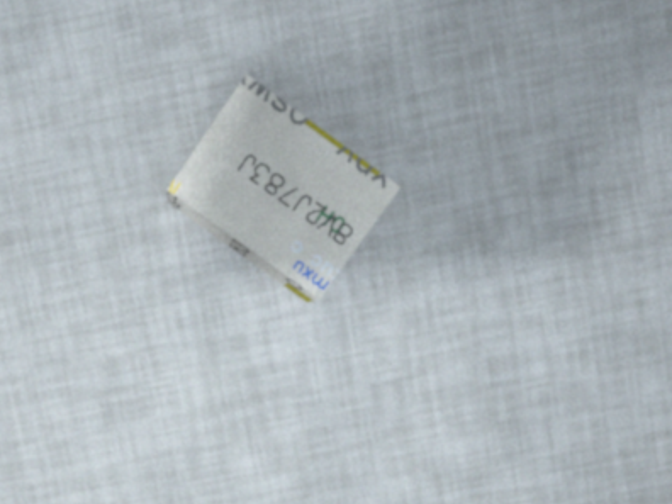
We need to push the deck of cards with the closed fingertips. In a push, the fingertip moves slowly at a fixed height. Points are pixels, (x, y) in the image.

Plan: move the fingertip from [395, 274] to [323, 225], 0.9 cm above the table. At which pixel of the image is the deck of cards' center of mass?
[278, 194]

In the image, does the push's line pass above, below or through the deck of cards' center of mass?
Through it

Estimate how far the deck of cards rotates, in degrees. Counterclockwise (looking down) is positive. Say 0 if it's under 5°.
0
